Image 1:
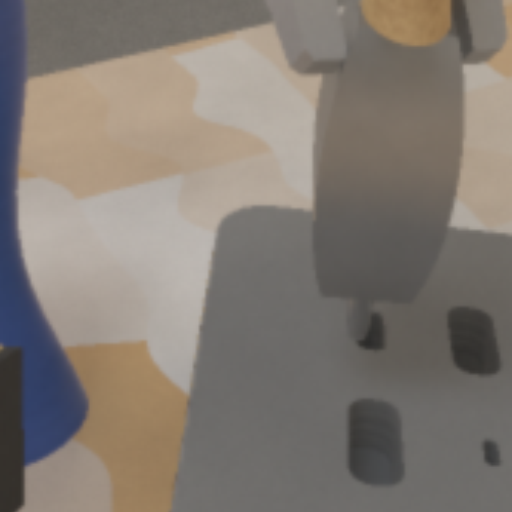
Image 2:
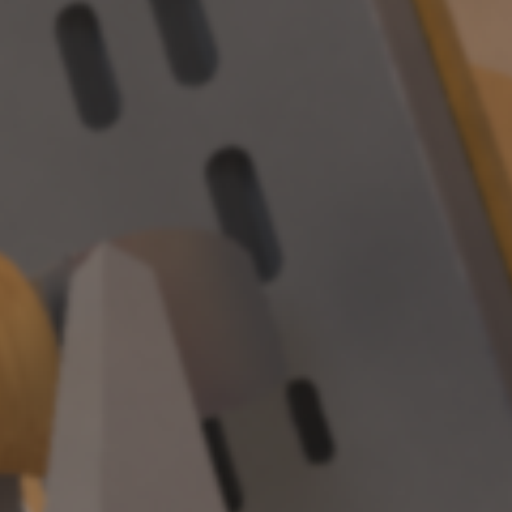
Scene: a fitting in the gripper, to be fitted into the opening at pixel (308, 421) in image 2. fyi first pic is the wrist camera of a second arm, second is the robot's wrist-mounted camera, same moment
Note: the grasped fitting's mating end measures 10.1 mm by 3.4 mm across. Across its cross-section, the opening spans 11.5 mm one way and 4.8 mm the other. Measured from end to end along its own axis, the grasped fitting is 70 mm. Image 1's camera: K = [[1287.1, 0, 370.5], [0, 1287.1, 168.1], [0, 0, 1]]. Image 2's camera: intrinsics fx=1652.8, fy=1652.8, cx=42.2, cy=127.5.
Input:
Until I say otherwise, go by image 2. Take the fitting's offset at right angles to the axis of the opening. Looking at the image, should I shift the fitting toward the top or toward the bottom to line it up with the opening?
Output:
Shift it toward the bottom of the image.
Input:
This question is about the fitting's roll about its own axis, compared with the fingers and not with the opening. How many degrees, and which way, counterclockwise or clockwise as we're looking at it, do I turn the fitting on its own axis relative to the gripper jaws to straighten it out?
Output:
23.0 degrees counterclockwise
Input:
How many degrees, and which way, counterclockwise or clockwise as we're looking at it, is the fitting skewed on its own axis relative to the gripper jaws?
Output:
23.0 degrees clockwise
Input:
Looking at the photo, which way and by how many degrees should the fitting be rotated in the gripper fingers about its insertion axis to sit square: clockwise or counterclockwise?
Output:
counterclockwise, 23.0°
